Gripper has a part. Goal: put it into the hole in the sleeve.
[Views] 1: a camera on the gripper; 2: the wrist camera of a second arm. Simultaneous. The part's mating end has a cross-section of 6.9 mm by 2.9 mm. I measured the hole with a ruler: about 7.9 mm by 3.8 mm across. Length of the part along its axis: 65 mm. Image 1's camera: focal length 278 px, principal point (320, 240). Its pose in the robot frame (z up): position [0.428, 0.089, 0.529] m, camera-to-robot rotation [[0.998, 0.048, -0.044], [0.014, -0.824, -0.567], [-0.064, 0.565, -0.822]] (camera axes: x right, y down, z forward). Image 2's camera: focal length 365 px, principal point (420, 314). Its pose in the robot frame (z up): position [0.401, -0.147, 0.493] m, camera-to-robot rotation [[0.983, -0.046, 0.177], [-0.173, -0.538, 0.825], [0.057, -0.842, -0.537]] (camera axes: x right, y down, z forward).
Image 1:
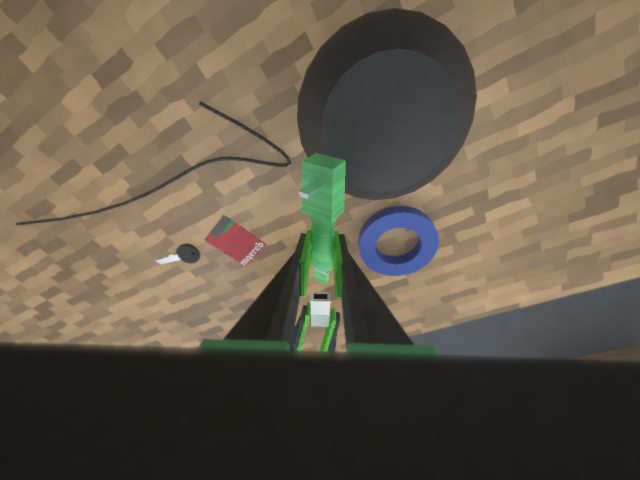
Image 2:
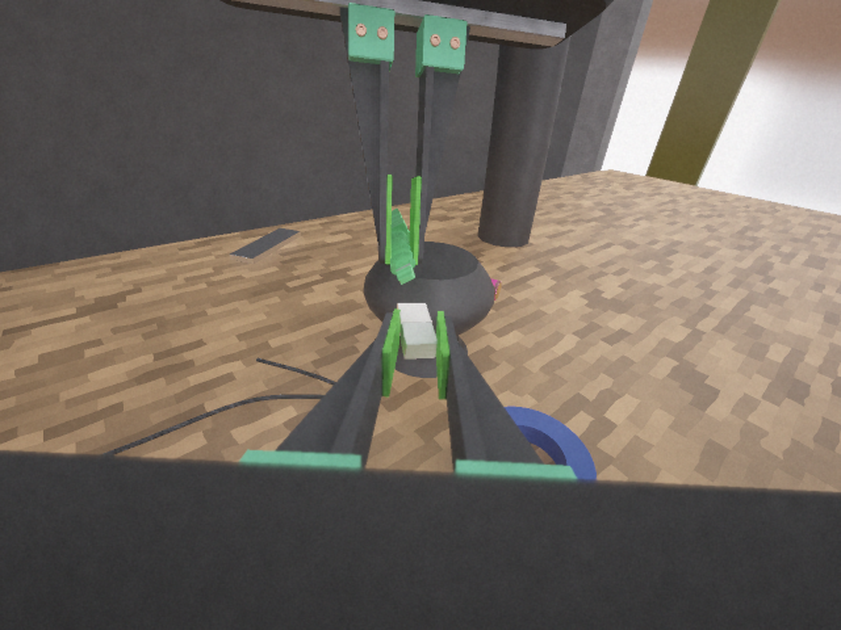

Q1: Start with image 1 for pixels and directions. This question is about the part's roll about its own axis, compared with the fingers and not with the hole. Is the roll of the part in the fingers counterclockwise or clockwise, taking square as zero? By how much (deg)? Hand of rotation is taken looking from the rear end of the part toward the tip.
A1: Clockwise, 31 degrees
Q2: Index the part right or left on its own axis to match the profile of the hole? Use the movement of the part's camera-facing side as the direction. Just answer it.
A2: Right
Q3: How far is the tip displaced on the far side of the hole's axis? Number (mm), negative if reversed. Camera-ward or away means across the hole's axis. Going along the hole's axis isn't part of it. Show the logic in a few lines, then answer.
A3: Image 1: tip at (321, 280), hole at (320, 296)
Image 2: tip at (406, 279), hole at (410, 310)
Let g be the gap along the axis, d the offset away from image 1's camera, and s the offset to the right in image 1
s ≈ 0.5 mm
In image 1 it looks 8.0 mm out along the axis: 0.65 g + 0.76 d = 8.0
In image 2 it looks 13.3 mm out along the axis: 0.6 g - 0.77 d - 0.24 s = 13.3
Solving: g = 17.1 mm, d = -4.1 mm
Final answer: -4.1
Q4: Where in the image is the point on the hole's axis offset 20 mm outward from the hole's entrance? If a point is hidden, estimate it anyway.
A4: (320, 271)
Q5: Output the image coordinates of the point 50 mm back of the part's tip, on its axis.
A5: (323, 195)
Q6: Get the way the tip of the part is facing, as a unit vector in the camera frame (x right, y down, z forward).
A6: [-0.01, 0.79, 0.62]
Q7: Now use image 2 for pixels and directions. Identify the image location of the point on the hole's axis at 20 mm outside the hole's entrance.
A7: (404, 284)
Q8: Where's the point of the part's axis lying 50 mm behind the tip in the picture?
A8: (393, 231)
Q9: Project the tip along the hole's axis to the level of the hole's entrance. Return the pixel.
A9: (413, 301)
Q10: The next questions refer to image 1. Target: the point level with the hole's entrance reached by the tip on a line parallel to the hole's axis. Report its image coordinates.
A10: (321, 302)
